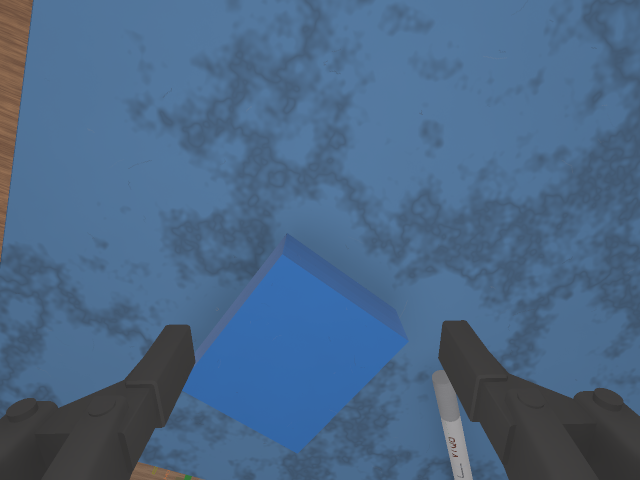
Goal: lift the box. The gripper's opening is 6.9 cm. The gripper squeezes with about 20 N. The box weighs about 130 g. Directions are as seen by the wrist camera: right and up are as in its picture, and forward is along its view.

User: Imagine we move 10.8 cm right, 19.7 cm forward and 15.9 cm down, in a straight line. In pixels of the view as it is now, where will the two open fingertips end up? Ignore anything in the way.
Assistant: [407, 465] and [489, 463]

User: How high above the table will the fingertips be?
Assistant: 2.6 cm

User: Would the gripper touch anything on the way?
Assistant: No

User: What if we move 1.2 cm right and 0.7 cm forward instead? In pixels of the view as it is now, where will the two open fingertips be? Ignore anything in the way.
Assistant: [243, 337] and [472, 333]

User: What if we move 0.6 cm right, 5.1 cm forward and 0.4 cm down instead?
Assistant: [250, 317] and [413, 315]

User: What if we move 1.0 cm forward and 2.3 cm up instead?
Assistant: [205, 260] and [428, 258]

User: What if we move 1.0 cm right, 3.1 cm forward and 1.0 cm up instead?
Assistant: [252, 292] and [440, 289]

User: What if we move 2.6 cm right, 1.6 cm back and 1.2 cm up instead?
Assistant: [279, 312] and [573, 308]

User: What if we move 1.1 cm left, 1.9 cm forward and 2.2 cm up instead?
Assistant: [182, 261] and [388, 258]

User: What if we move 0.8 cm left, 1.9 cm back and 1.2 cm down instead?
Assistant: [129, 423] and [433, 417]

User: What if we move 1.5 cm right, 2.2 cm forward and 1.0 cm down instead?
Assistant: [260, 354] and [461, 351]
